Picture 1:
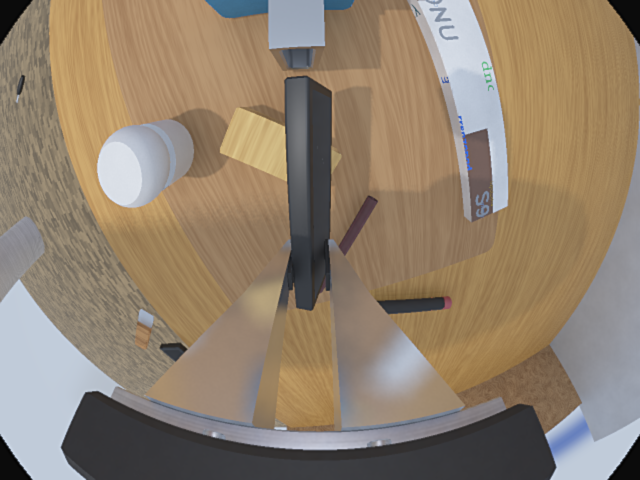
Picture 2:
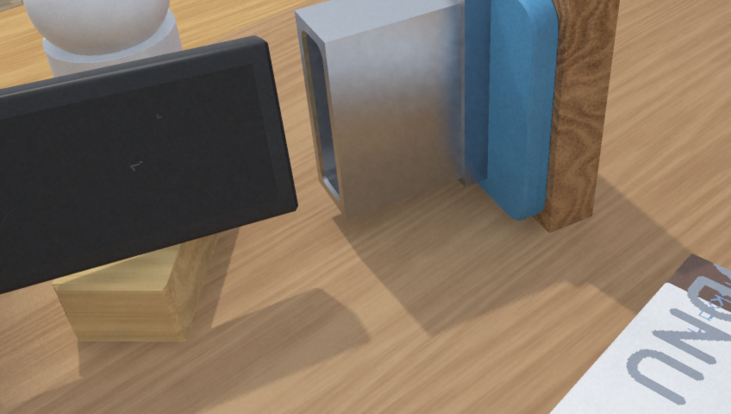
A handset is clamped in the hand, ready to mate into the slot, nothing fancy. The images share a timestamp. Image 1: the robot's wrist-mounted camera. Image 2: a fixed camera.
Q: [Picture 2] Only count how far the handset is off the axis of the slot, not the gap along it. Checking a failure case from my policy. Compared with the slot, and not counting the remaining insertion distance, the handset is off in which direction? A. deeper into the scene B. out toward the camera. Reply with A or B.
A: B

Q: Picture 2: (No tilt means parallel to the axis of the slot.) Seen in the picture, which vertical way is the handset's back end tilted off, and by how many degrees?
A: Up, 3°

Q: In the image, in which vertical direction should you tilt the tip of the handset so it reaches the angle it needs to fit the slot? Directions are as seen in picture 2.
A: Up

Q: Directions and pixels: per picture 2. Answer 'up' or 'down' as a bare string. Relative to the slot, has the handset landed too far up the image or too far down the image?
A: up

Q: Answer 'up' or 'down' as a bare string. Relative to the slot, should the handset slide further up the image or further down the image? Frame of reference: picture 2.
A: down

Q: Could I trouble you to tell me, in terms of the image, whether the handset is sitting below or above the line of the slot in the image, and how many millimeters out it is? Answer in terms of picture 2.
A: Above, 2 mm
